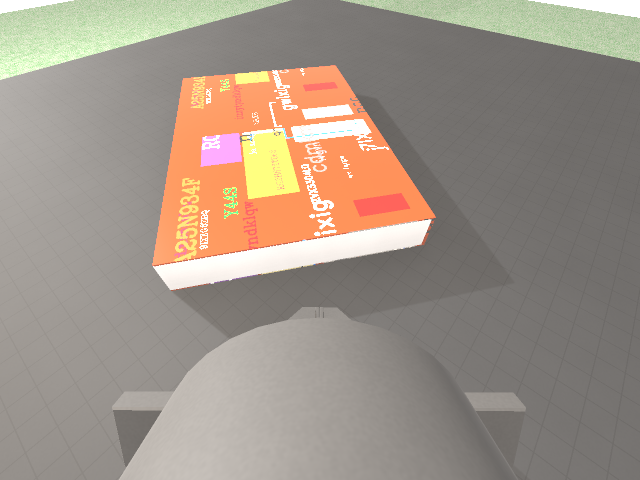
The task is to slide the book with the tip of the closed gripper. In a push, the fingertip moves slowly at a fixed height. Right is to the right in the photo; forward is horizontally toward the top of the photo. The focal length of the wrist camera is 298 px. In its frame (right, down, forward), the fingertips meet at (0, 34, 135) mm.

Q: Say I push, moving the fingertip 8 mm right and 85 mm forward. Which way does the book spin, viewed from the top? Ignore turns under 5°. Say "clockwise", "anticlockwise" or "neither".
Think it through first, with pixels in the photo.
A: The push goes from (319, 314) to (331, 190).
In the photo, it goes mostly up.
The center of mass is at (278, 144).
The push's line passes right of the center of mass.
Pushing up, right of the center of mass, turns it counterclockwise.
Answer: anticlockwise
